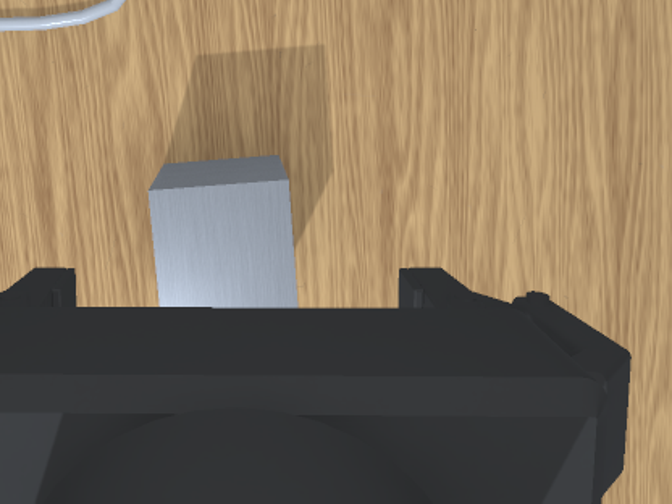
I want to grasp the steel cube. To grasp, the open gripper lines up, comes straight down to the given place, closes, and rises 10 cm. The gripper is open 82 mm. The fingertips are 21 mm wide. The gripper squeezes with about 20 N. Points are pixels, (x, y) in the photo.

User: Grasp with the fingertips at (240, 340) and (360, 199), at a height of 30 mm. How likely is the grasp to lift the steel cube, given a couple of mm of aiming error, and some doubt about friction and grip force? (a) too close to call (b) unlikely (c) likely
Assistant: b
